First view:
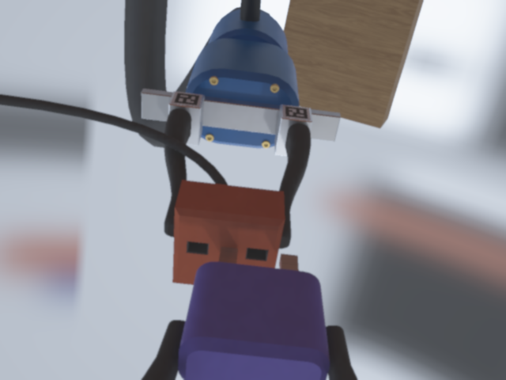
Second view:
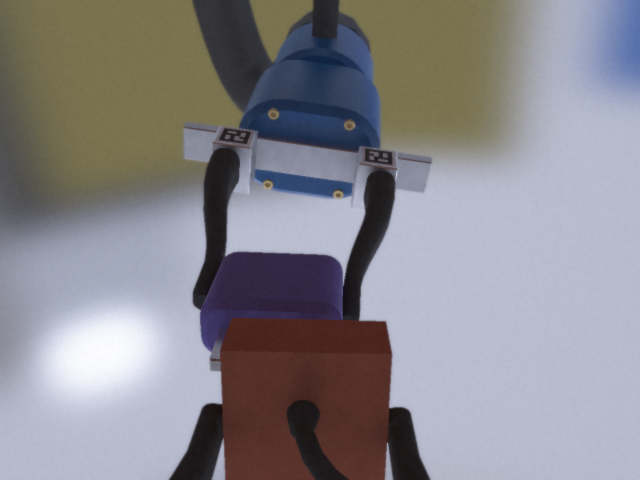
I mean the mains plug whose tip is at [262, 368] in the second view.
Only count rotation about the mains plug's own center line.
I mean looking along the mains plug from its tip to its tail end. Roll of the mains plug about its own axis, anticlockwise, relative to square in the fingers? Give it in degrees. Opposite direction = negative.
6
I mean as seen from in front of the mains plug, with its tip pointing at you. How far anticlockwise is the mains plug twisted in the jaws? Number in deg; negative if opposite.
6
